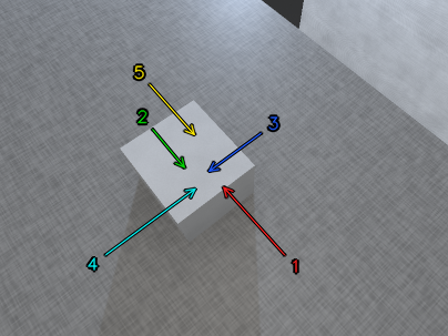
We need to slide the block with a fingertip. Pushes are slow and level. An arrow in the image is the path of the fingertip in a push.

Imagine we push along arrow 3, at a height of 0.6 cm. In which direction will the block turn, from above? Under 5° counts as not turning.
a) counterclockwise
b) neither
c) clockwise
b
